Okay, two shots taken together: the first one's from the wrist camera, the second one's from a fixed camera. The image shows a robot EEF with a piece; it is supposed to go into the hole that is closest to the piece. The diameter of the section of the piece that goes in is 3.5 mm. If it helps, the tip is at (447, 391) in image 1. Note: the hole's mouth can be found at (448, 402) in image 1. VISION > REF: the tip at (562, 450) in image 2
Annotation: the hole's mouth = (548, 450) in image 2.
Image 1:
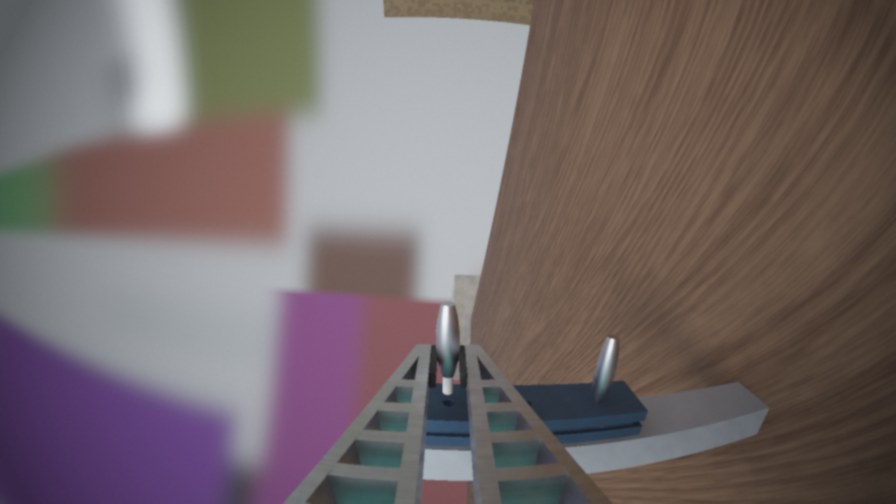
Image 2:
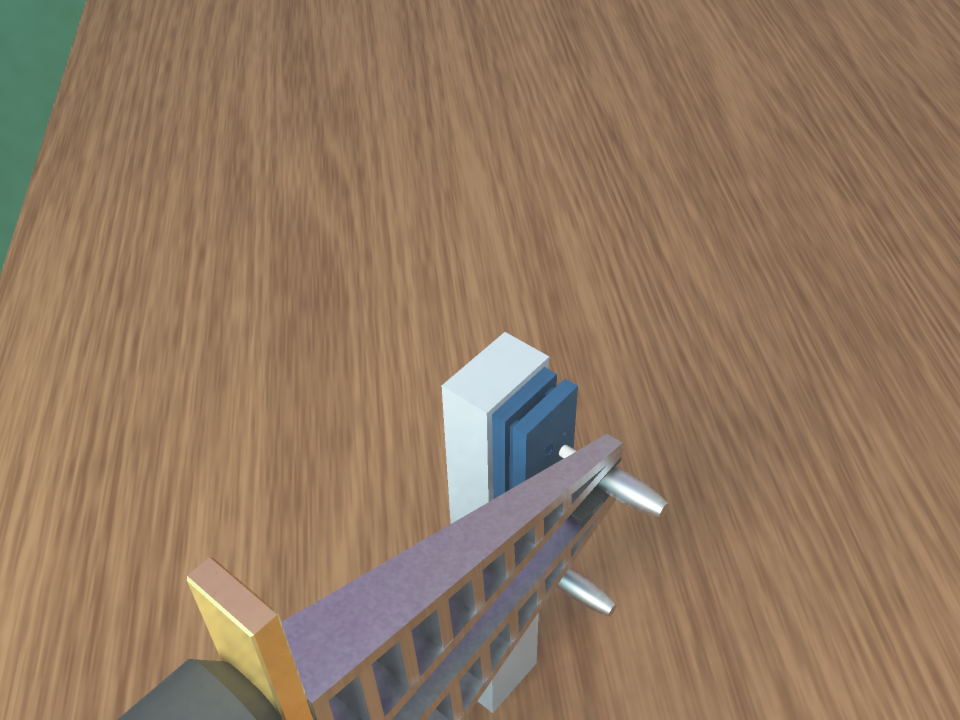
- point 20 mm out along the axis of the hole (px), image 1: (452, 353)
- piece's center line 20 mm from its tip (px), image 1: (447, 341)
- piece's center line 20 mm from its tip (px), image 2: (622, 485)
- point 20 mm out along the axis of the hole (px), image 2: (608, 487)
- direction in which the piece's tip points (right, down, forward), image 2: [-0.74, -0.43, 0.51]
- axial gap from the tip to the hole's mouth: 3.1 mm
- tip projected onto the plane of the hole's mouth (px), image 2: (553, 444)
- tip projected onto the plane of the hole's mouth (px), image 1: (447, 398)
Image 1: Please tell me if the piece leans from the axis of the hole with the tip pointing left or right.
right
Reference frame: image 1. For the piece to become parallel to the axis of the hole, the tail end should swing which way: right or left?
right
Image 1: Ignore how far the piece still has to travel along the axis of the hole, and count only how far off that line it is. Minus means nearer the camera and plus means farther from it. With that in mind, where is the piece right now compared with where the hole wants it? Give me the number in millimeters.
+2.4 mm
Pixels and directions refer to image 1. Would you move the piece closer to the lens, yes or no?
Yes
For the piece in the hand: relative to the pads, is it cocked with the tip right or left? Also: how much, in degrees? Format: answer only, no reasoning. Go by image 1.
0°
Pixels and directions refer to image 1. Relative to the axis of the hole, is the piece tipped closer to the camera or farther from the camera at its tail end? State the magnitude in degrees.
2° closer
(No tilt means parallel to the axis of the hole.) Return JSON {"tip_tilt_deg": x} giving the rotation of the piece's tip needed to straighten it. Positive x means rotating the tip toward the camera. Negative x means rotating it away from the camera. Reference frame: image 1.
{"tip_tilt_deg": 2}
